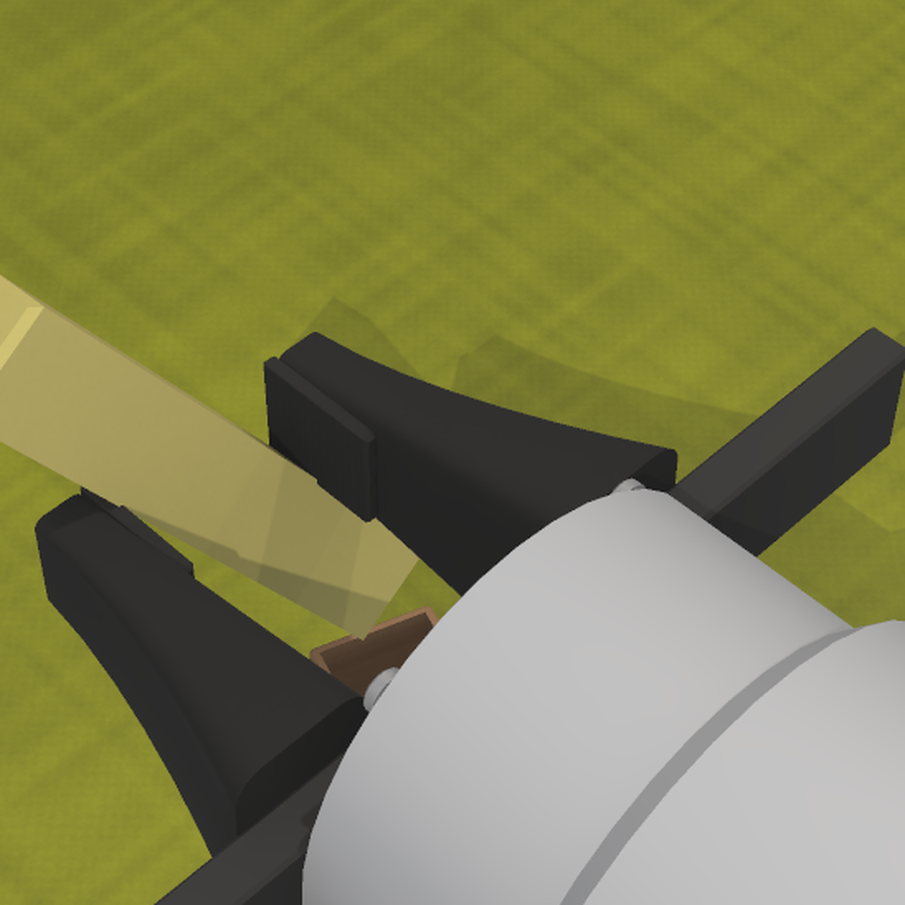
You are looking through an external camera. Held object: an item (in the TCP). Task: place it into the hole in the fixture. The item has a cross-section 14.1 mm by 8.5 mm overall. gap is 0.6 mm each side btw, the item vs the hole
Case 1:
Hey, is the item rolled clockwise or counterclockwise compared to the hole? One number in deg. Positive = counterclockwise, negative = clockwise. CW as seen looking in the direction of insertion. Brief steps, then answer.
Across its leading end, its midline runs from (349, 620) to (403, 541)
Matched to the hole, that would run from (341, 610) to (412, 550)
So it's rolled about 19° counterclockwise
Answer: 19
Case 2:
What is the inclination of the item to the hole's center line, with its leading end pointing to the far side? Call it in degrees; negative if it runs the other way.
17
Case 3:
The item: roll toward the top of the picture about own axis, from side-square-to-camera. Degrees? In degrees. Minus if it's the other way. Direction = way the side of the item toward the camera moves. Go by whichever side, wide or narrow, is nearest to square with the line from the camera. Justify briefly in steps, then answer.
Across its leading end, its midline runs from (349, 620) to (403, 541)
Square to the camera, that would run from (352, 621) to (401, 539)
So it's rolled about 5° toward the bottom of the picture
Answer: -5
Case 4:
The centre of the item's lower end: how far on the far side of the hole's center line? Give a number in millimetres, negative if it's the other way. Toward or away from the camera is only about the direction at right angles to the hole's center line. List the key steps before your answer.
Leading end at (376, 580), hole at (388, 658)
Gap along the axis ≈ 12.8 mm
Pushed straight in, it lands at (378, 641)
Its miss has a component of 17.6 px to the far side
Scale that way ≈ 6.1 px/mm
Offset = 17.6 / 6.1 = 2.9 mm
Answer: 2.9
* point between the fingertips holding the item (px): (182, 460)
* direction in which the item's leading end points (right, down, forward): [0.46, 0.37, 0.81]
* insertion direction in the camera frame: [-0.03, 0.68, 0.73]
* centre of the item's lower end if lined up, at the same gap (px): (386, 598)
